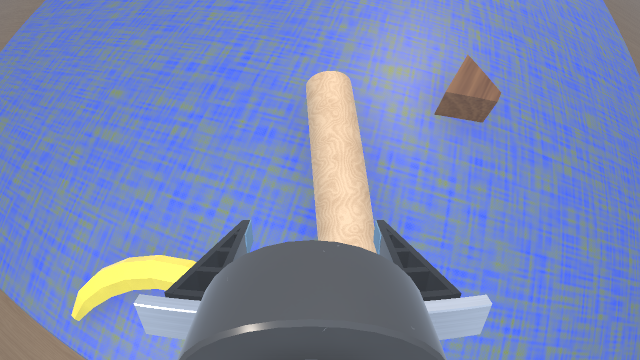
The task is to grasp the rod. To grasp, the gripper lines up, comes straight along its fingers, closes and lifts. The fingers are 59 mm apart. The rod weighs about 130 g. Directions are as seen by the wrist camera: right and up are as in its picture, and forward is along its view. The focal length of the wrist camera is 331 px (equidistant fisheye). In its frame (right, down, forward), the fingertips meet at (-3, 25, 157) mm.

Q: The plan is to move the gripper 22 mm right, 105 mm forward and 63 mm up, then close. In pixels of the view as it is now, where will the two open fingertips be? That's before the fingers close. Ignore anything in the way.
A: (305, 131) and (379, 132)

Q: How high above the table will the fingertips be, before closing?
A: 29 mm

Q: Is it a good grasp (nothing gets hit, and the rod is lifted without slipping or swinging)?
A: Yes.

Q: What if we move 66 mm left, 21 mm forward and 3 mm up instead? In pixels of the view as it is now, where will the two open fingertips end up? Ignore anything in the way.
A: (153, 217) and (248, 220)

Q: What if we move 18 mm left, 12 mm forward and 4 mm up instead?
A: (222, 218) and (335, 219)

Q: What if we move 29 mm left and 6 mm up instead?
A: (196, 217) and (314, 219)
